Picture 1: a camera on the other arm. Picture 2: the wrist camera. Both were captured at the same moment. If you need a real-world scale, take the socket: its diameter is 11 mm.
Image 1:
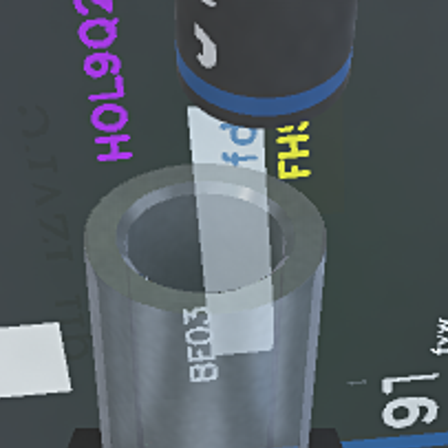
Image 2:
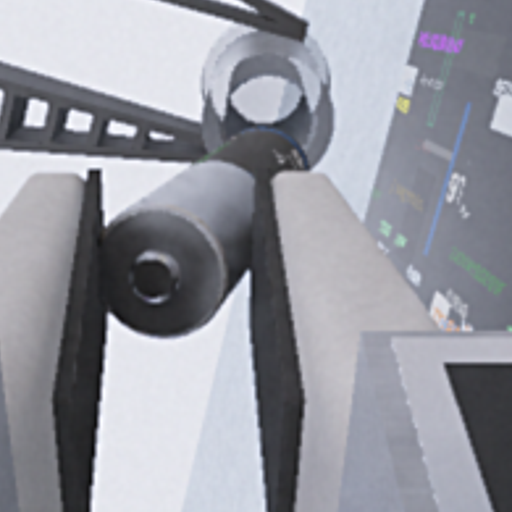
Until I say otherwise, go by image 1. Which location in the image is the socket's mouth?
[205, 234]
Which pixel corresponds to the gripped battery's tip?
[262, 71]
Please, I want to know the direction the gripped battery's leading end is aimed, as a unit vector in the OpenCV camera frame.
[0.01, 0.47, 0.88]
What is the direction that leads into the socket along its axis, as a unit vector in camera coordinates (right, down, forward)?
[0.00, 0.64, 0.77]
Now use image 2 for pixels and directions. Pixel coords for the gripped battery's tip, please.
[264, 172]
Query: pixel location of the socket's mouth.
[267, 122]
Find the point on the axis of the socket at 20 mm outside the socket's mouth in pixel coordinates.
[269, 158]
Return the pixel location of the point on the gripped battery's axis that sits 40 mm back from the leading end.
[171, 260]
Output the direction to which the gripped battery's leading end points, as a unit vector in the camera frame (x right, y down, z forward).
[0.26, -0.26, 0.93]
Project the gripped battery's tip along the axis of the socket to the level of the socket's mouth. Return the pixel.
[263, 150]
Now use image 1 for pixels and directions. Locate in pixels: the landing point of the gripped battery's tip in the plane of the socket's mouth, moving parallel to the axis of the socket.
[256, 229]
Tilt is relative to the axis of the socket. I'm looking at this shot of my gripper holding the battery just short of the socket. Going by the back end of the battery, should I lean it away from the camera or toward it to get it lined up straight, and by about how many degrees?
Away from the camera, 11.3°
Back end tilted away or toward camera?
toward
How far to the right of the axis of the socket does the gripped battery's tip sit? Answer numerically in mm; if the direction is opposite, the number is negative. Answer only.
3.5
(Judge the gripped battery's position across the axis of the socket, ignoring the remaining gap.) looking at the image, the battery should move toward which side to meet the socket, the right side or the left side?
the left side
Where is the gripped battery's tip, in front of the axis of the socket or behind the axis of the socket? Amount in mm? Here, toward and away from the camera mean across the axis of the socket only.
behind, 0.6 mm
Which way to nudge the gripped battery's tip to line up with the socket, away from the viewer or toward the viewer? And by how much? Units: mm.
toward, 0.6 mm
